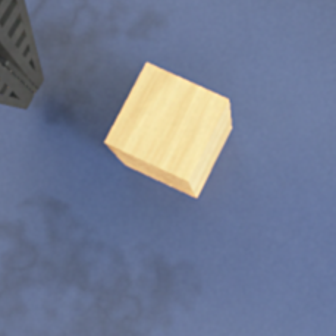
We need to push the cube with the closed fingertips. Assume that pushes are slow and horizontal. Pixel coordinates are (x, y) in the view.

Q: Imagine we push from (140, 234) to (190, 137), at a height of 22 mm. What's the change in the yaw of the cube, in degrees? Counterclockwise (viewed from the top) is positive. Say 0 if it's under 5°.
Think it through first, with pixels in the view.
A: In the view, it goes mostly up.
The center of mass is at (173, 134). Projected to the push's height, it's at (170, 127).
The push's line passes right of the center of mass.
Pushing up, right of the center of mass, turns it counterclockwise.
Answer: 26
